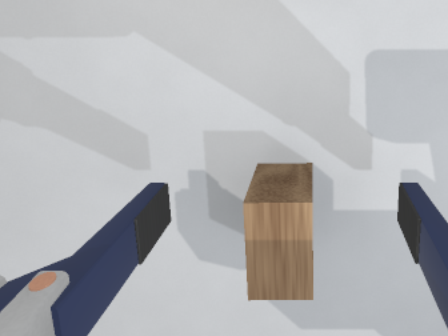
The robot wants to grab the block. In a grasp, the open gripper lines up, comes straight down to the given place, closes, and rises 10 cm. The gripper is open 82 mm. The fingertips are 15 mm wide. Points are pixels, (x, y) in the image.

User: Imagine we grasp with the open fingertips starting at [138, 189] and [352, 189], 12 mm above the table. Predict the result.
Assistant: It's held firmly, and lifts cleanly.
